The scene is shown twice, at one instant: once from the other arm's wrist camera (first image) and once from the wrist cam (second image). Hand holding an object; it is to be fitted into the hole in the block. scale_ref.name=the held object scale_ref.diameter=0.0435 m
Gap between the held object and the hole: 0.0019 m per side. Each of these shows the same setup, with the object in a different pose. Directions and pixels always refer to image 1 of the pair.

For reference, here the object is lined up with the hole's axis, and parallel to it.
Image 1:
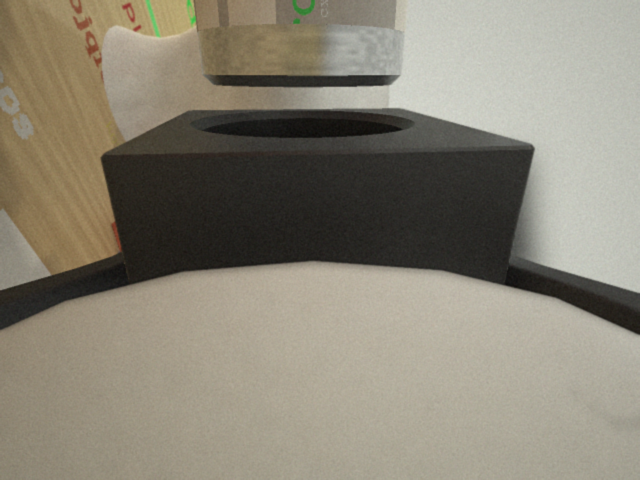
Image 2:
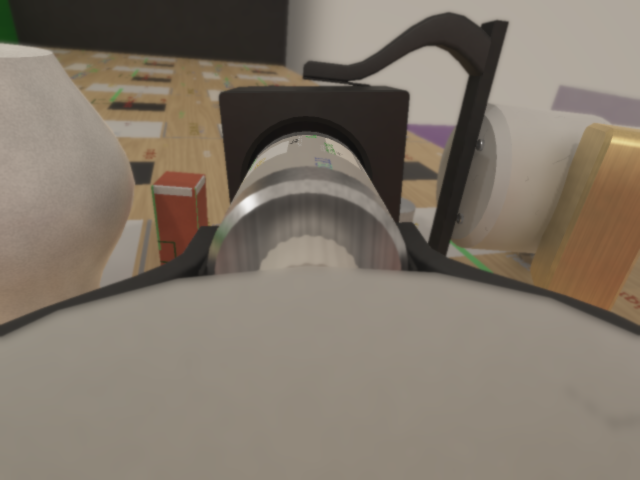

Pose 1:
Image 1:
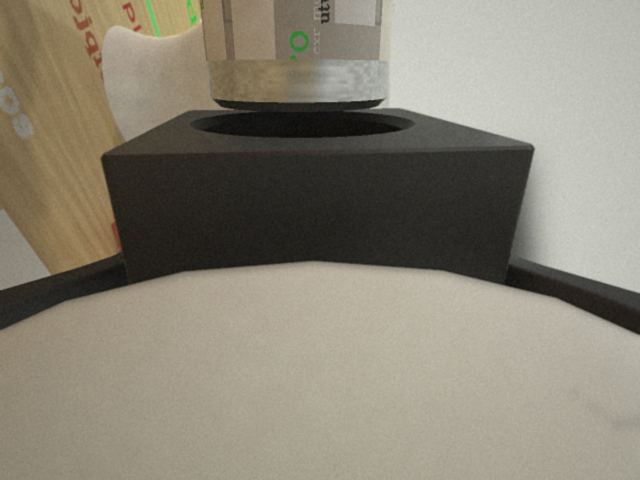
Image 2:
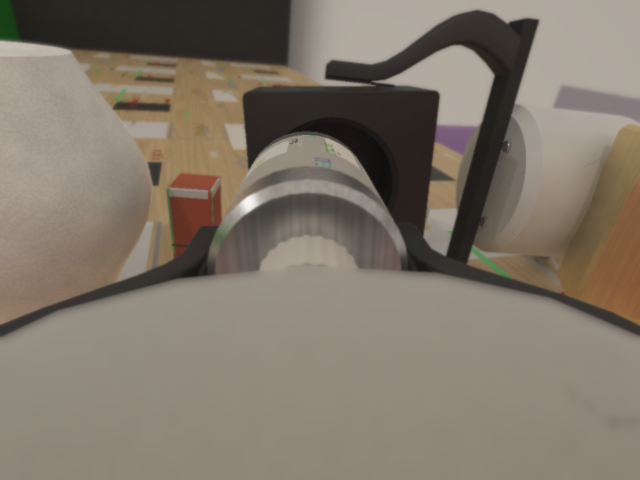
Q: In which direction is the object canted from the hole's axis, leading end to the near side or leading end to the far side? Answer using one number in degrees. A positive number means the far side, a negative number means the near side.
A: 0
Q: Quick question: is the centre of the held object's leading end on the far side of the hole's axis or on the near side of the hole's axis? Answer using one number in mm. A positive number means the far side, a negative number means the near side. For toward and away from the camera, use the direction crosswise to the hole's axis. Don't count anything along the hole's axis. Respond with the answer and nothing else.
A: 9.1
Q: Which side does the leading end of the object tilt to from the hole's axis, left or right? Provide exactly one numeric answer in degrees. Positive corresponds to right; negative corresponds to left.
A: 0

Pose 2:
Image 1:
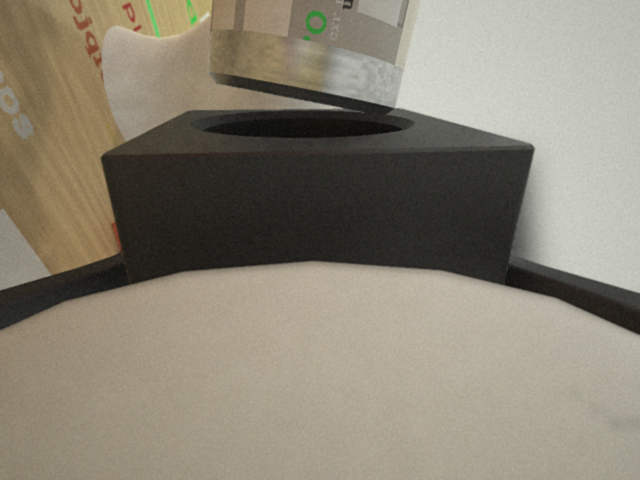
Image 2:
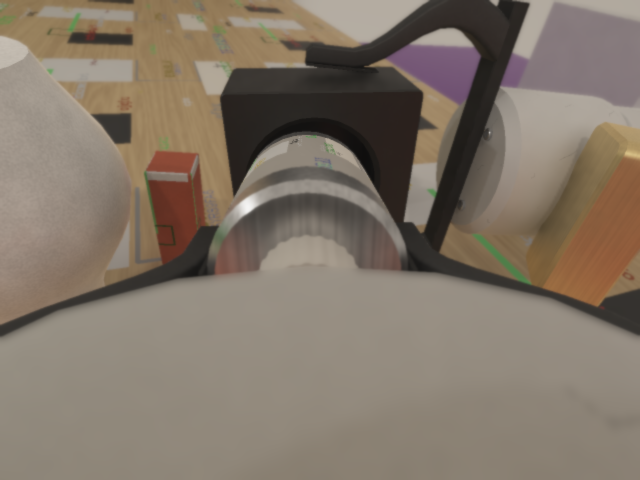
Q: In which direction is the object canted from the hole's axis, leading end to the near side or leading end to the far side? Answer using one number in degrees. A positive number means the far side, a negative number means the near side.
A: -4
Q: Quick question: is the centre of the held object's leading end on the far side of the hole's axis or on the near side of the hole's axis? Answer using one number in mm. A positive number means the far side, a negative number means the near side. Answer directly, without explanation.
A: 2.8
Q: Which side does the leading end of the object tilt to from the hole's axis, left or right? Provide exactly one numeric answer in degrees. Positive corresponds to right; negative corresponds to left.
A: -10
